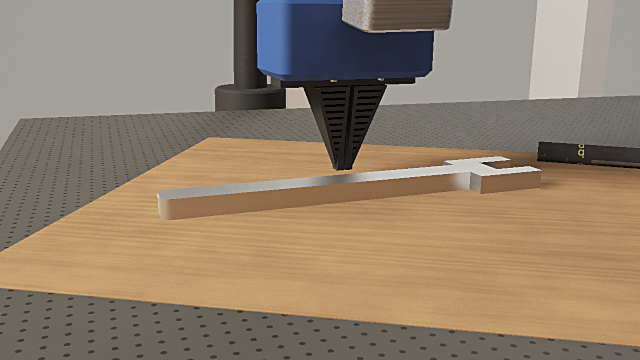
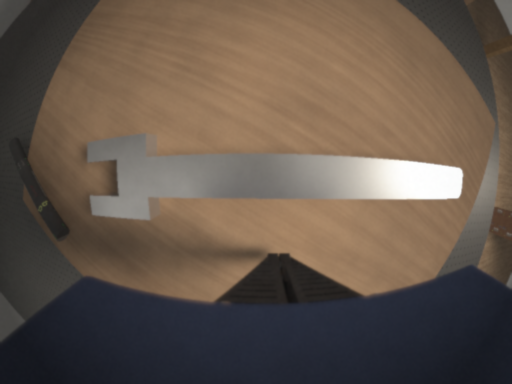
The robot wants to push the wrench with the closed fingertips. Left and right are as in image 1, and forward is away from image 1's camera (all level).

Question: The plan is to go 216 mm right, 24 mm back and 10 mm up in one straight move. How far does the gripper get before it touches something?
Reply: About 66 mm
